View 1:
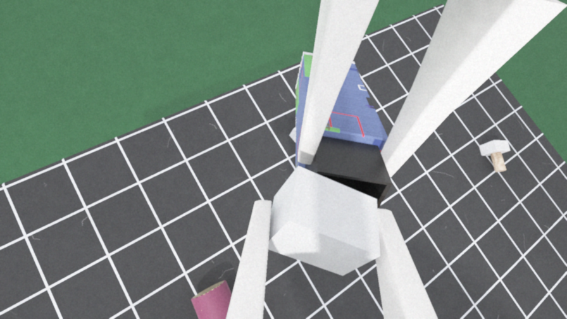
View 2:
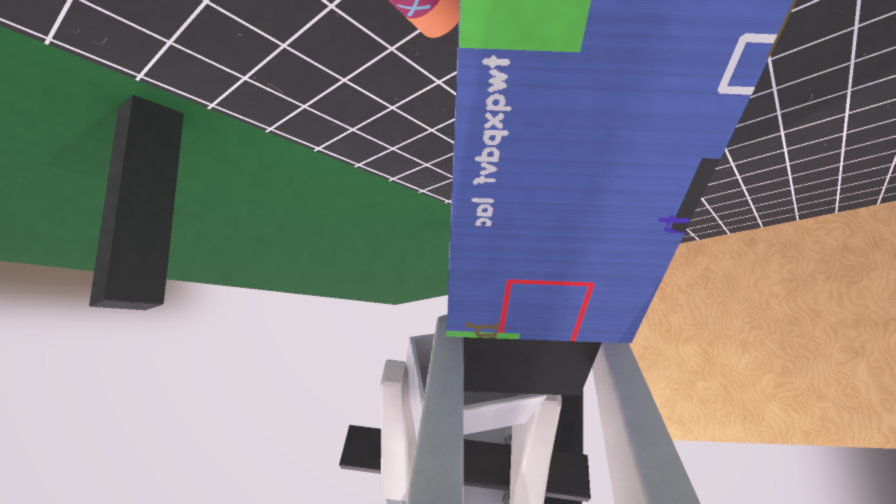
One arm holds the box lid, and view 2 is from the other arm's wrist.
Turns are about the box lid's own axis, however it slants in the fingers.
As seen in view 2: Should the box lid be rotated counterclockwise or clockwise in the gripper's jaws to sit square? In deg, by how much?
19° clockwise

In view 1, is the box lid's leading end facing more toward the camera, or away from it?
away

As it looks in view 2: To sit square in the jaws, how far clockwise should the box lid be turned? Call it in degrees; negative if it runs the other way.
19
